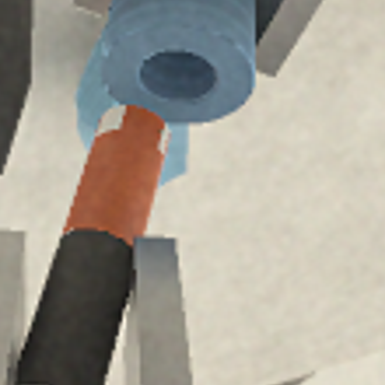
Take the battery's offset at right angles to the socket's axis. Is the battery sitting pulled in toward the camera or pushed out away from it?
Pushed out away from the camera, 7.0 mm.

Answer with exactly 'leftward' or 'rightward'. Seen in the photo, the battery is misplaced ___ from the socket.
leftward

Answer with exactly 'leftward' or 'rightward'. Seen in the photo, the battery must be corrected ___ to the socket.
rightward

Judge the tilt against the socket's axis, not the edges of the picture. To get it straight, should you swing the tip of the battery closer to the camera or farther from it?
closer

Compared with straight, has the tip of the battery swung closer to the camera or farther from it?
farther

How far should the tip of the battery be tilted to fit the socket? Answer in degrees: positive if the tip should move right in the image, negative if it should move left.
-7°
